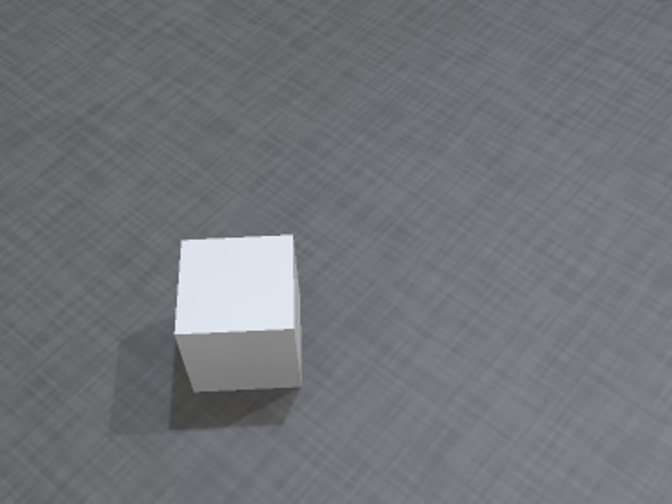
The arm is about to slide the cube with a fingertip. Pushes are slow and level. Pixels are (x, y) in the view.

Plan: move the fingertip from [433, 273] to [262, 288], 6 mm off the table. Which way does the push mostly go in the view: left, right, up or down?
left

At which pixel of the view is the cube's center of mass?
[242, 314]

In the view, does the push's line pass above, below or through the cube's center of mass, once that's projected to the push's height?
Above it

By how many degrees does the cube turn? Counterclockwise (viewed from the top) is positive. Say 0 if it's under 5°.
35
